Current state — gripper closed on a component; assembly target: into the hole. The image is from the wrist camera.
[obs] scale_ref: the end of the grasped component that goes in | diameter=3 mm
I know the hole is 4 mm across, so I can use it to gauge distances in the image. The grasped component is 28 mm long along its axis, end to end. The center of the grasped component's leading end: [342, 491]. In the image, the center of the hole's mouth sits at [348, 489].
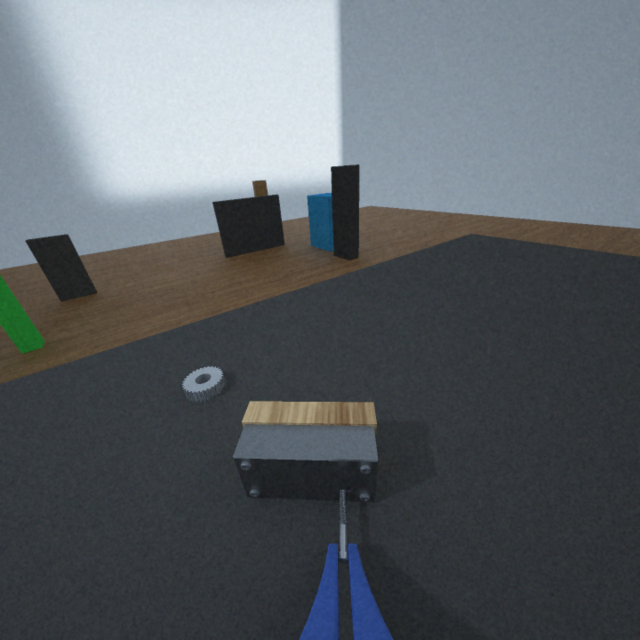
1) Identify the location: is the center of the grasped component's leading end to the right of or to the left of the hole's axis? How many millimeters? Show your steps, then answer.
Tip at [342, 491], hole at [348, 489]
Gap along the axis ≈ 0.1 mm
Pushed straight in, it lands at [342, 491]
Its miss has a component of 5.7 px to the left
Scale that way ≈ 2.03 px/mm
Offset = 5.7 / 2.03 = 2.8 mm
Answer: 2.8 mm left
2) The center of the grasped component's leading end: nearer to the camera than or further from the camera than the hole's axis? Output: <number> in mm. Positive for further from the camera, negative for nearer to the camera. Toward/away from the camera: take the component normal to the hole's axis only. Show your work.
Tip at [342, 491], hole at [348, 489]
Gap along the axis ≈ 0.1 mm
Pushed straight in, it lands at [342, 491]
Its miss has a component of 2.2 px further from the camera
Scale that way ≈ 1.14 px/mm
Offset = 2.2 / 1.14 = 1.9 mm
Answer: 1.9
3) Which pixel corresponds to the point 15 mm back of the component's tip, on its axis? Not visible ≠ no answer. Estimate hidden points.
[343, 526]
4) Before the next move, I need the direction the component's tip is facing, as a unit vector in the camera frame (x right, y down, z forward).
[0.07, -0.49, 0.87]
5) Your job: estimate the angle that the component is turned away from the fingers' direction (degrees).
30
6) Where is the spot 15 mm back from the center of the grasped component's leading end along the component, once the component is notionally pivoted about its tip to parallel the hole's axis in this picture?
[343, 526]
